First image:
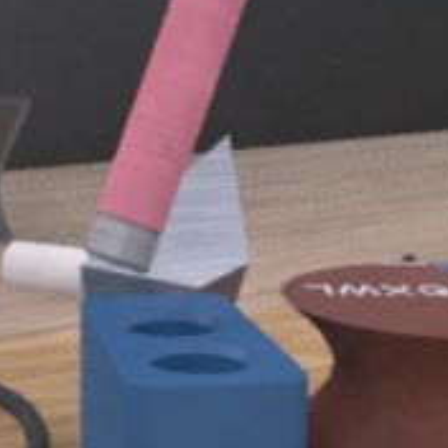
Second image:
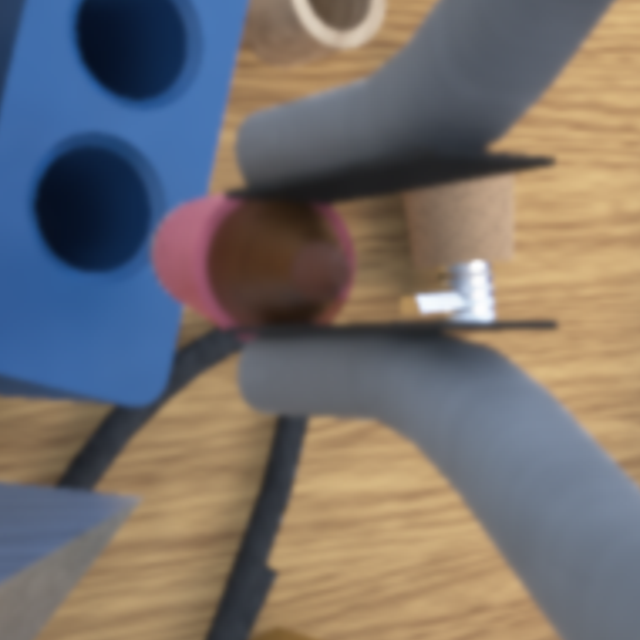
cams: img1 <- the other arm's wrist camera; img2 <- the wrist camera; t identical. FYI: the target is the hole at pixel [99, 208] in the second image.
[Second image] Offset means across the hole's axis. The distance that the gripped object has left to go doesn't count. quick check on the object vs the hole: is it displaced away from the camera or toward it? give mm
away from the camera, 8.1 mm
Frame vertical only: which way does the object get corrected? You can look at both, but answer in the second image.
Toward the top
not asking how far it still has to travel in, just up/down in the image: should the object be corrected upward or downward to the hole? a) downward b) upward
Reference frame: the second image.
b
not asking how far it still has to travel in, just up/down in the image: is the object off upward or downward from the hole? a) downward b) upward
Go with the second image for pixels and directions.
a
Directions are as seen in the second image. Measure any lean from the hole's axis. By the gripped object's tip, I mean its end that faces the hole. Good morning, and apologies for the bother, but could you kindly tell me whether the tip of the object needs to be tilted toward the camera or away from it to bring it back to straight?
Toward
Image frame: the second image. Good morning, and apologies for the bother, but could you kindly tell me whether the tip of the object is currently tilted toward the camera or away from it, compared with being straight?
Away
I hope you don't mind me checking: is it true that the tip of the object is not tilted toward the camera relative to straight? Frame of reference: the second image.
Yes
